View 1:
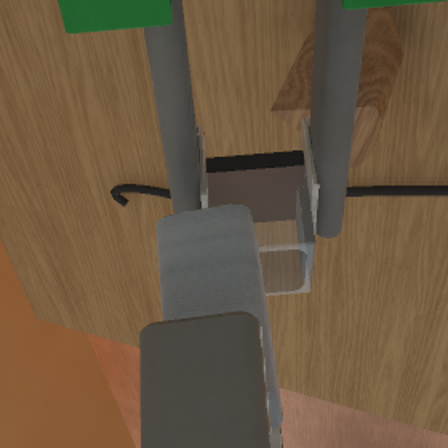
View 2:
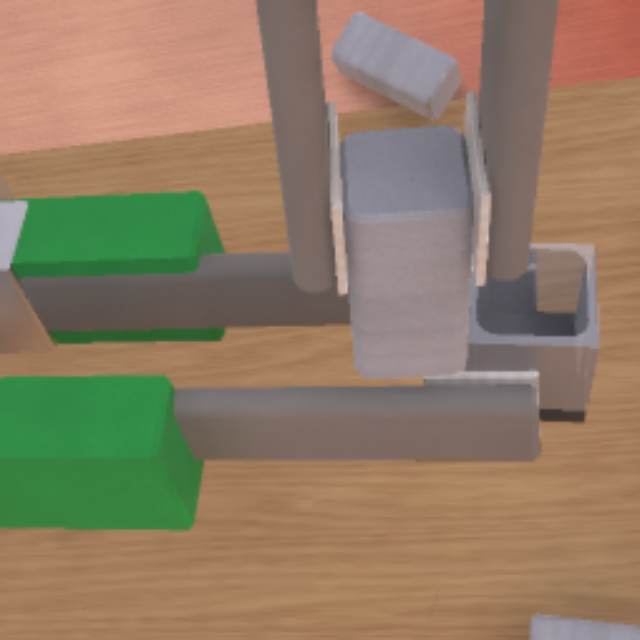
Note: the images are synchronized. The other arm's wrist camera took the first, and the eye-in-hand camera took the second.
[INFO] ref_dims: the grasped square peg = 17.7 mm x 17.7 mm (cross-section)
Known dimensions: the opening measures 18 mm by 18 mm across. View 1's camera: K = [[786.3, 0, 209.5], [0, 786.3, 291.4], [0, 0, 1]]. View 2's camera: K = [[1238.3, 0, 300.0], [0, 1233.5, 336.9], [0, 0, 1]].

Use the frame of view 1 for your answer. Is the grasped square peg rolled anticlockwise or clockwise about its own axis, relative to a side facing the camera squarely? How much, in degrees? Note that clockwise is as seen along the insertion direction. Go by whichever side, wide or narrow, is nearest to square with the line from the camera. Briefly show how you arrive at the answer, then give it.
Across its tip, its midline runs from (167, 239) to (249, 224)
Square to the camera, that would run from (166, 236) to (249, 227)
So it's rolled about 7° anticlockwise
Final answer: 7 degrees anticlockwise
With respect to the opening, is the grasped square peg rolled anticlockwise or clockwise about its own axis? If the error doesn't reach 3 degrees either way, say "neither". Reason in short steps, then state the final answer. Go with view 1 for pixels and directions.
Across its tip, its midline runs from (167, 239) to (249, 224)
Matched to the opening, that would run from (166, 237) to (249, 227)
So it's rolled about 7° anticlockwise
Final answer: anticlockwise
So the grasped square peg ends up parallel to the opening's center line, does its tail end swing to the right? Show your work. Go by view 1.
Tip at (208, 232)
10 mm back along its center line: (213, 277)
If it were straight, that would be at (210, 277)
The difference has a component of 2.2 px to the right
At about 5.41 px/mm, that's 2.2 / 5.41 = 0.4 mm
Its tail end leans asin(0.4 / 10) = 2° that way, so its tip points to the left
Final answer: no
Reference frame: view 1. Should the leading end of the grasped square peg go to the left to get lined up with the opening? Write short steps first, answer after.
Tip at (208, 232), opening at (263, 273)
Gap along the axis ≈ 1.3 mm
Pushed straight in, it lands at (207, 226)
Its miss has a component of 51.9 px to the left
Scale that way ≈ 4.94 px/mm
Offset = 51.9 / 4.94 = 10.5 mm
Final answer: no
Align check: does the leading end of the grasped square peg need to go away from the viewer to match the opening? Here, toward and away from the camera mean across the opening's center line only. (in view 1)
yes
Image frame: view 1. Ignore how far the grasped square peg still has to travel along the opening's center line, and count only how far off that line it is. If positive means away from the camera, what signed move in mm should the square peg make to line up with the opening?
+19.9 mm
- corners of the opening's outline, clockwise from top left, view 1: (219, 255), (308, 248), (304, 290), (223, 296)
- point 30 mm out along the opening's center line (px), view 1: (277, 406)
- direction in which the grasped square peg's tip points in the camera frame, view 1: [-0.09, -0.87, 0.48]
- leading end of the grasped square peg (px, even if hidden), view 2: (408, 335)
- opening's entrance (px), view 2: (532, 291)
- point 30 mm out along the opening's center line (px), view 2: (547, 166)
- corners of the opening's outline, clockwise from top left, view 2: (477, 247), (586, 250), (589, 337), (476, 333)
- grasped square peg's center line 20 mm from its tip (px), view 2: (406, 254)
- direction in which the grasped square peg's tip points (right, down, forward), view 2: [0.08, 0.60, 0.79]
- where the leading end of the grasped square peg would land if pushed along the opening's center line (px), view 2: (408, 340)
